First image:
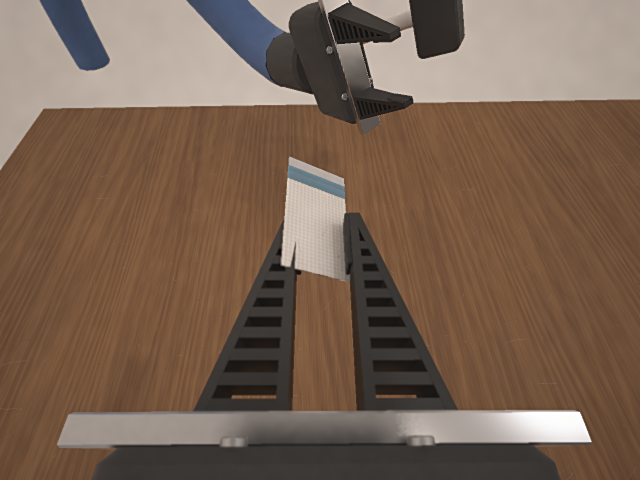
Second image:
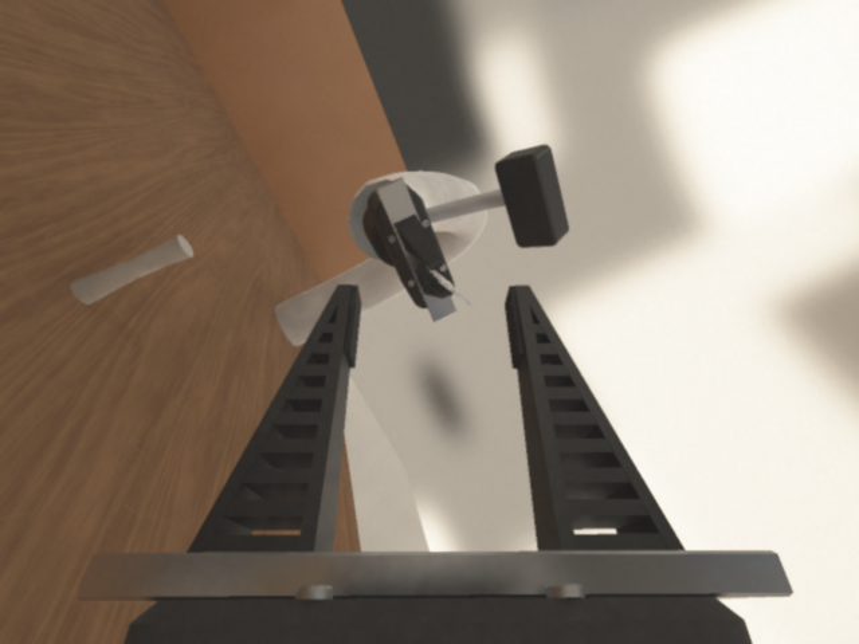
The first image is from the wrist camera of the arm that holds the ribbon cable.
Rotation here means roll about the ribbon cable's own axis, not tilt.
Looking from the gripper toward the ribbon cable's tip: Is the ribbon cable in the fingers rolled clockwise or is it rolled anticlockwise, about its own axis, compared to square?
Clockwise
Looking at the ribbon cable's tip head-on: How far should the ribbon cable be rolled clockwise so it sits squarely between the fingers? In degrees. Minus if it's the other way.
28
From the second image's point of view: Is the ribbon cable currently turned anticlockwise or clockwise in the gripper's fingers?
Anticlockwise
